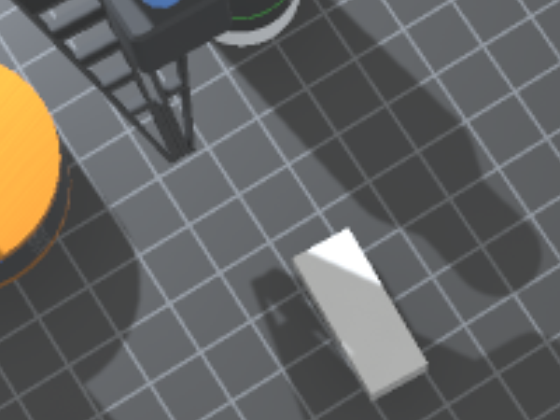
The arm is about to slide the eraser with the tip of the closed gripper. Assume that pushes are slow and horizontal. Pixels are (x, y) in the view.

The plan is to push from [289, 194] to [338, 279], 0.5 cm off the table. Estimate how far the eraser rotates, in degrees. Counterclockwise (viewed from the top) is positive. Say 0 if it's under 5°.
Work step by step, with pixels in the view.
In the view, it goes mostly down.
The center of mass is at [359, 314].
The push's line passes through the center of mass.
Pushing down, through the center of mass, slides it with almost no turn.
Answer: 0
